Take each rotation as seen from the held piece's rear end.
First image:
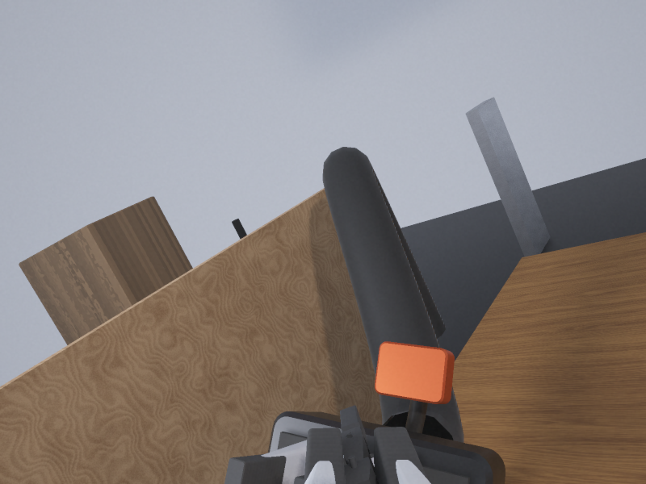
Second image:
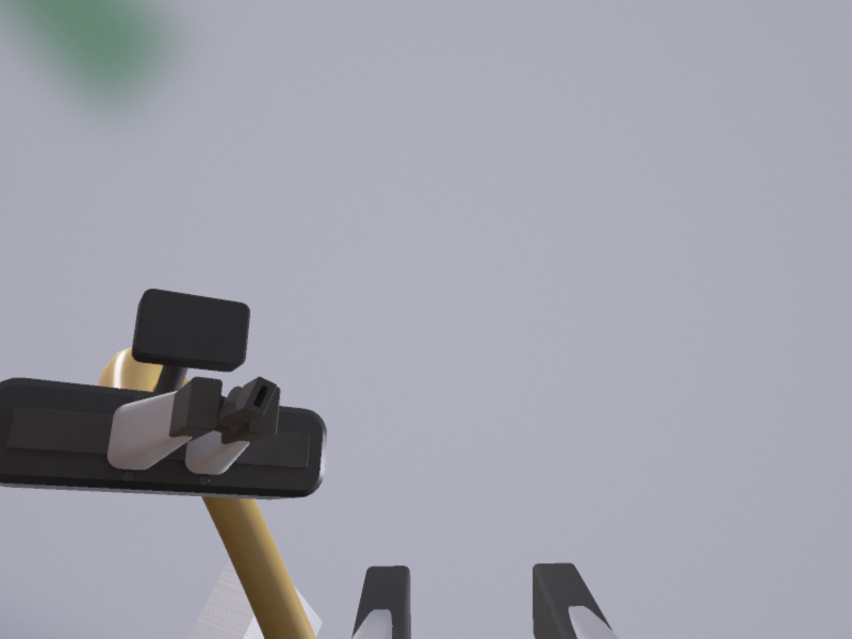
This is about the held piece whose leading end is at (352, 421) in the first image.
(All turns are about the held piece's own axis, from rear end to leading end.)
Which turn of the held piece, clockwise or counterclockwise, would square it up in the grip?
clockwise
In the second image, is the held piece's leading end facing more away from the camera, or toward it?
toward
